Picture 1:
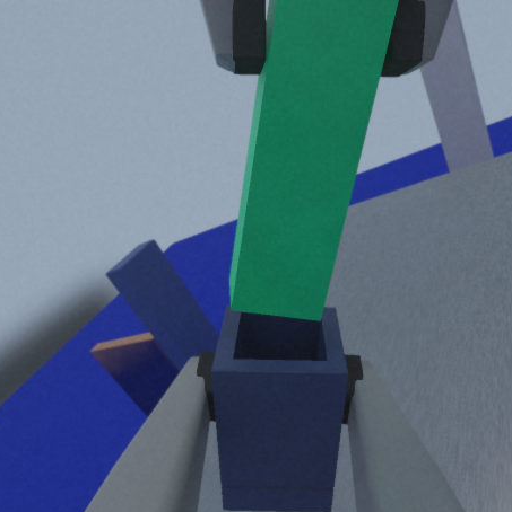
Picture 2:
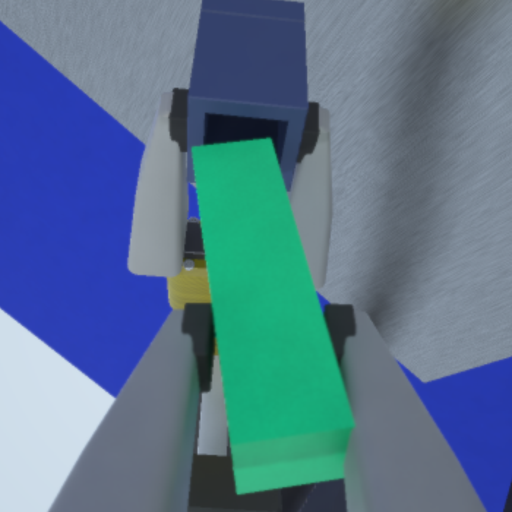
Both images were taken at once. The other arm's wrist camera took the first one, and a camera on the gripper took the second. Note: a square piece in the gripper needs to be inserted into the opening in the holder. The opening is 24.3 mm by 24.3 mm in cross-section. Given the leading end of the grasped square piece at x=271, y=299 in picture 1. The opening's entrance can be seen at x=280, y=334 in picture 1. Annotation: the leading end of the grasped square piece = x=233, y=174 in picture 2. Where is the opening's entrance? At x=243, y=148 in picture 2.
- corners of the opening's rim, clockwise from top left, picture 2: x=204, y=112, x=288, y=121, x=277, y=180, x=202, y=173
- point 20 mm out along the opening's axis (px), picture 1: x=281, y=269
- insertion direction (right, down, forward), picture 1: [-0.01, 0.84, 0.54]
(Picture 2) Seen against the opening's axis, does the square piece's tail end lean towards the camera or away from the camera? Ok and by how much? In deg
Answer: towards, 7.4 deg
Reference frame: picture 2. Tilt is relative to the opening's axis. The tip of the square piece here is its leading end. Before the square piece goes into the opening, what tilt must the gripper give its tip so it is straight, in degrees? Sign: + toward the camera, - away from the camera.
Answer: +7.4°
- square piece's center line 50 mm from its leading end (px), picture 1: x=311, y=88
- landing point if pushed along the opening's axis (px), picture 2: x=235, y=148
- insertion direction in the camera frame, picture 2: [0.03, -0.82, 0.58]
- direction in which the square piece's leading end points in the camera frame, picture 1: [-0.18, 0.89, 0.42]
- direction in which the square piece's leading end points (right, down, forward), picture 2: [-0.14, -0.74, 0.66]
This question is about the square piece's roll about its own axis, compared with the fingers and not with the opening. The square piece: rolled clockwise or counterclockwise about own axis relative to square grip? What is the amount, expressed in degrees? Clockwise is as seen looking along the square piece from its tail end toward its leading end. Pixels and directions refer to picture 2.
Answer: counterclockwise, 0.6 deg
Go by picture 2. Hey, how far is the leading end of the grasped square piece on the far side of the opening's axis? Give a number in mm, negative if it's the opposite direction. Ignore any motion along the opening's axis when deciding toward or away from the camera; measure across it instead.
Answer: 0
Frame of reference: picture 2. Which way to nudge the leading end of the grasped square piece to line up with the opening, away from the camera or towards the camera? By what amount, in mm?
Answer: 0 mm
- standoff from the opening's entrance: 11 mm
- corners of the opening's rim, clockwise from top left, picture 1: x=240, y=312, x=321, y=314, x=327, y=360, x=232, y=359
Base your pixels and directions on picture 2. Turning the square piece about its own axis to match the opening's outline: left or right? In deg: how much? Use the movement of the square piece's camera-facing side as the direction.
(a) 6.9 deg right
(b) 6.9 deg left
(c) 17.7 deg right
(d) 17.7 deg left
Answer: a
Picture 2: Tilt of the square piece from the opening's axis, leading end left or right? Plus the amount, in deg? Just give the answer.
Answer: left, 9.7 deg
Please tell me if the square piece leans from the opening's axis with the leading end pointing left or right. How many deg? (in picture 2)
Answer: left, 9.7 deg
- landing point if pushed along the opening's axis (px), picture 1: x=271, y=334
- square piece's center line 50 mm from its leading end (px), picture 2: x=260, y=305
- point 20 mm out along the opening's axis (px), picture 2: x=240, y=196
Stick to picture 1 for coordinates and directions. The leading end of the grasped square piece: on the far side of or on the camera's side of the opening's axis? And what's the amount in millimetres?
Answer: 0 mm
